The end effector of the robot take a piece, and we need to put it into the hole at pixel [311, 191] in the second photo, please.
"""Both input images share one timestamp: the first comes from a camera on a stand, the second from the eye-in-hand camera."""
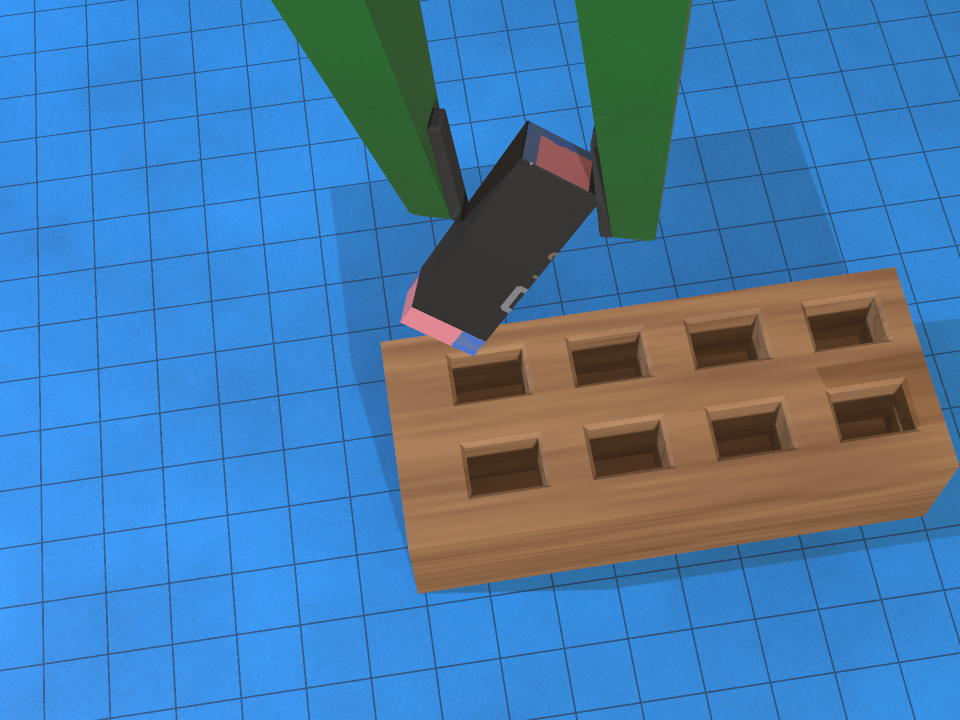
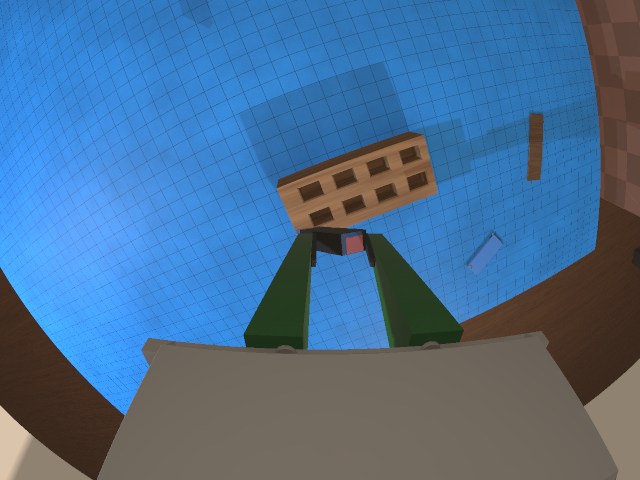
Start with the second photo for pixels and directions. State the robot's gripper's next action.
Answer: Tilt the piece's back end 28 degrees left and 14 degrees away from the camera, pivoting on its tip. Roll it 20 degrees counterclockwise, as seen from its back end. Move the piece 7.1 mm right and 12.7 mm towards the camera. Then push it straight in.

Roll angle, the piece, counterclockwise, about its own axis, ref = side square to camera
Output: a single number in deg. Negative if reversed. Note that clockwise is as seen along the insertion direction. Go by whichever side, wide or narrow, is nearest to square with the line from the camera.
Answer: 15

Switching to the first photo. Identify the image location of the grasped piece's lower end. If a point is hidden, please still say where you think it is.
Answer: (440, 320)

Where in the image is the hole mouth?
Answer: (489, 373)

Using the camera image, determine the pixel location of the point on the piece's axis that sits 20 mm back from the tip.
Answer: (494, 251)

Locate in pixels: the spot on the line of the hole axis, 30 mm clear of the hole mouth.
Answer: (486, 305)

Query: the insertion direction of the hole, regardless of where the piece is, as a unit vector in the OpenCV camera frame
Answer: [0.03, 0.45, 0.89]

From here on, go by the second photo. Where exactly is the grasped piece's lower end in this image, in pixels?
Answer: (308, 236)

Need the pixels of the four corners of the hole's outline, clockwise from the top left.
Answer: (298, 188), (318, 180), (324, 194), (304, 201)

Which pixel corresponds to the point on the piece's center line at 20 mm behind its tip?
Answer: (326, 238)

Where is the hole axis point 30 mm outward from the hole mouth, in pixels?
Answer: (314, 204)

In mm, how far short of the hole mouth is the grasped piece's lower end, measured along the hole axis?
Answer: 47.0 mm

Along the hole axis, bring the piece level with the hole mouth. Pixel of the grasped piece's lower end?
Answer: (304, 210)

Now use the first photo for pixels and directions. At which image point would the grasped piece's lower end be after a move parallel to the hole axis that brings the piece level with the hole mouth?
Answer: (452, 428)
